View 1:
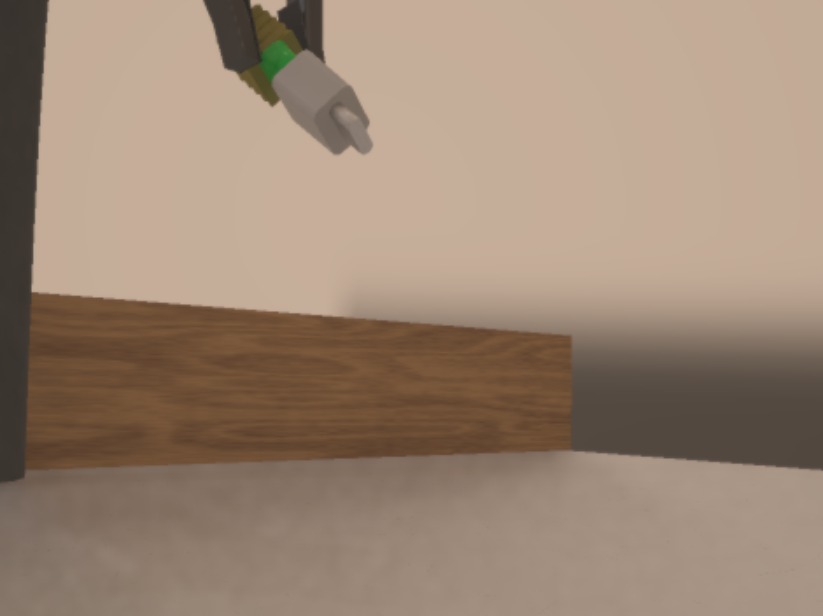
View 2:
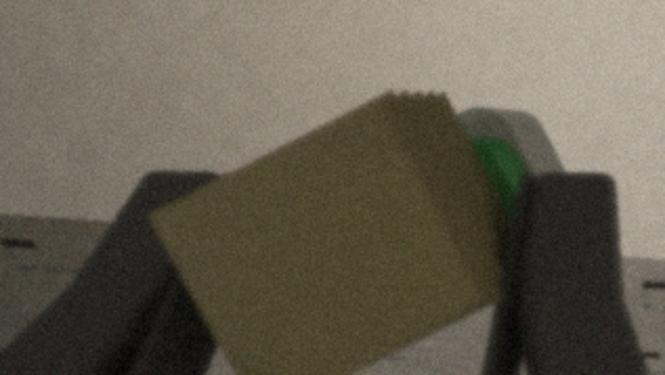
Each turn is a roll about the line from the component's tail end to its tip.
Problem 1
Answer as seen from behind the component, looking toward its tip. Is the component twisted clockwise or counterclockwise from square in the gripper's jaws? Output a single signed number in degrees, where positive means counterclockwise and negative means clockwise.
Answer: 27

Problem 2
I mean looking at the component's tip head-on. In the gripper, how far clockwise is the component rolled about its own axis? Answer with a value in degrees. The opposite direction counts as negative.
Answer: 27
